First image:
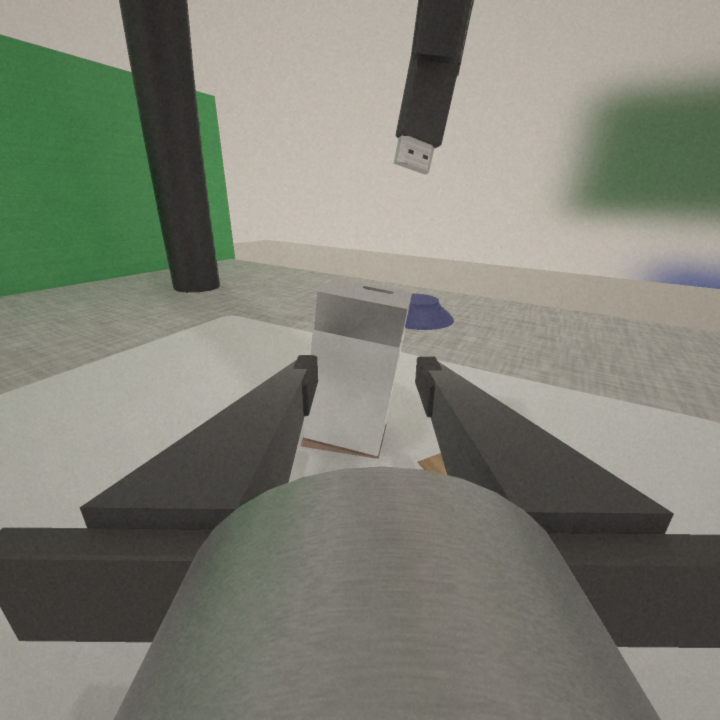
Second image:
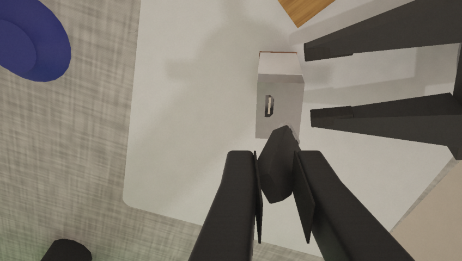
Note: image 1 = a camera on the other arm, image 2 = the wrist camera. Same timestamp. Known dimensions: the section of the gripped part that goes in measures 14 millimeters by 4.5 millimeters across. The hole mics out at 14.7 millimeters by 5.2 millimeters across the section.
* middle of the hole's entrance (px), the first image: (378, 290)
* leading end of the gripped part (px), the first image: (412, 168)
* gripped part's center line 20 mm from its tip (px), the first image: (425, 107)
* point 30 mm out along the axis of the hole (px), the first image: (389, 221)
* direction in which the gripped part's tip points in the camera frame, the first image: [-0.19, 0.95, 0.24]
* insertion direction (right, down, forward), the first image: [-0.14, 0.88, 0.45]
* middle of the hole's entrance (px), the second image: (269, 106)
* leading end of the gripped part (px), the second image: (291, 134)
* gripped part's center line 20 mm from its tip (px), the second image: (283, 153)
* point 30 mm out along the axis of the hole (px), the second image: (269, 127)
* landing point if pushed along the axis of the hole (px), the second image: (286, 97)
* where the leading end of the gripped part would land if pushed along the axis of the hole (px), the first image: (389, 298)

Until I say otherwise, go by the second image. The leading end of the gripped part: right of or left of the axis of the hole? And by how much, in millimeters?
10.9 mm right

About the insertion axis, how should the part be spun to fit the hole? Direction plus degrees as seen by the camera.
CW 31°

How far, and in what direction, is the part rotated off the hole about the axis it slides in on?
31 degrees counterclockwise

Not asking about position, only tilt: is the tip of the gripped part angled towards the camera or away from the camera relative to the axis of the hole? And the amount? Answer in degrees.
2 deg away

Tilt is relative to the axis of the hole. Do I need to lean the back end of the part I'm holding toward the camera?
No.

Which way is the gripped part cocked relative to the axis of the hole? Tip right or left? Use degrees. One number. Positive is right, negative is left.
13

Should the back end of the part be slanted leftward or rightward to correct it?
It should be slanted rightward.

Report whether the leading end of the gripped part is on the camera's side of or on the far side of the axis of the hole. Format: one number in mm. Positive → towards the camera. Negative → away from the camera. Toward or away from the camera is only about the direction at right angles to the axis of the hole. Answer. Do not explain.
5.4

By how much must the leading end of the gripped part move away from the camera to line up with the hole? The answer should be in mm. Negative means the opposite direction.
5.4

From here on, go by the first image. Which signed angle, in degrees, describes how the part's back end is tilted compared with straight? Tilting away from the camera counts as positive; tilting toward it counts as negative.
+13°

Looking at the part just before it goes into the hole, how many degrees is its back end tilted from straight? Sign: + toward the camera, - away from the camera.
-13°

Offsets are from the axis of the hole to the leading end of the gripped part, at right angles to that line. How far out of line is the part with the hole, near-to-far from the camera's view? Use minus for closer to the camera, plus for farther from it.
-10.8 mm

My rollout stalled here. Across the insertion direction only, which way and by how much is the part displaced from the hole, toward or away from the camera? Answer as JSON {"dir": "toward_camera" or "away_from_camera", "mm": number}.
{"dir": "toward_camera", "mm": 10.8}
